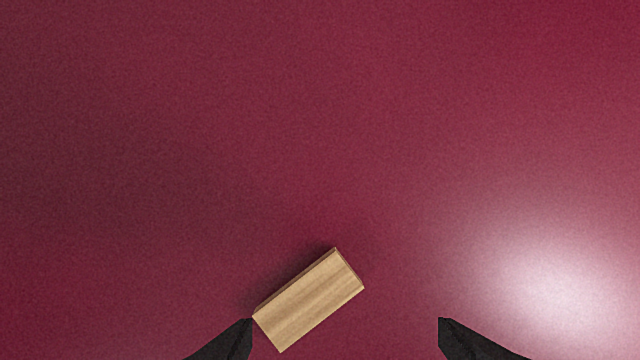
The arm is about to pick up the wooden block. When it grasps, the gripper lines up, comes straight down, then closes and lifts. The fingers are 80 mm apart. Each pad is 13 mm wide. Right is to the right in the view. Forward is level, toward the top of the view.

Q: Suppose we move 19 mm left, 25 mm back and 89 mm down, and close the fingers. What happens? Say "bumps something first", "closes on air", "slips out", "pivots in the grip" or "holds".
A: holds
